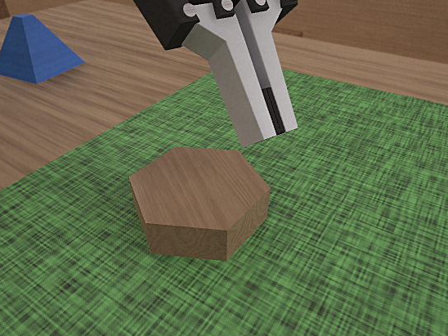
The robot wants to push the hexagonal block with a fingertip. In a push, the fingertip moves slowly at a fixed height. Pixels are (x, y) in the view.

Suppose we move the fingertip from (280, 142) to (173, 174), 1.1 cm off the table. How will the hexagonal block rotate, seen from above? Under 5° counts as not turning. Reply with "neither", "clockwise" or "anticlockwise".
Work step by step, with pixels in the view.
In the view, it goes mostly left.
The center of mass is at (198, 197).
The push's line passes above the center of mass.
Pushing left, above the center of mass, turns it counterclockwise.
Answer: anticlockwise
